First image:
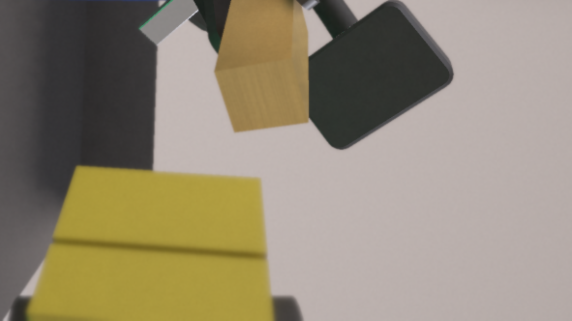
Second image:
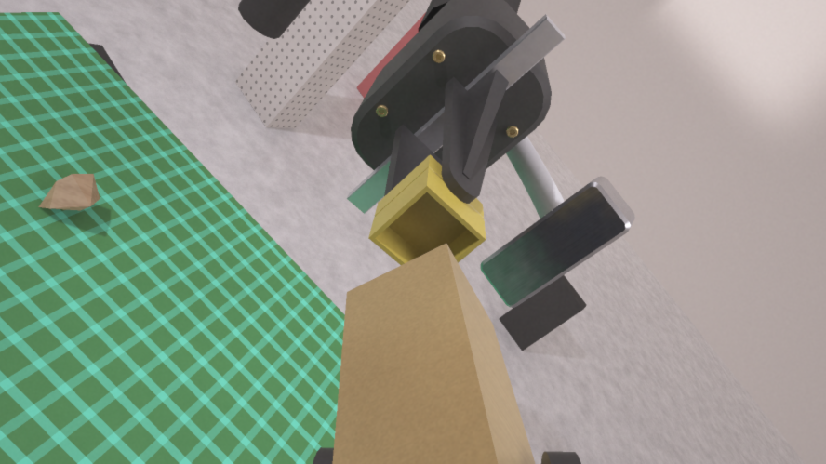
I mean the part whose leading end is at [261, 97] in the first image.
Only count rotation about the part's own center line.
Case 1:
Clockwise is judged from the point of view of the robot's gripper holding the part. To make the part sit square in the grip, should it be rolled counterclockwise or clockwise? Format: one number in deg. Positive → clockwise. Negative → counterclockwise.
27

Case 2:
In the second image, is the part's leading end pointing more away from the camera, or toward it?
Away

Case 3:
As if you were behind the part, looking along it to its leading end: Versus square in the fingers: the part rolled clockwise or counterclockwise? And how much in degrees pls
Counterclockwise, 27 degrees

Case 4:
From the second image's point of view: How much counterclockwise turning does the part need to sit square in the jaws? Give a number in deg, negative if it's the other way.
-27
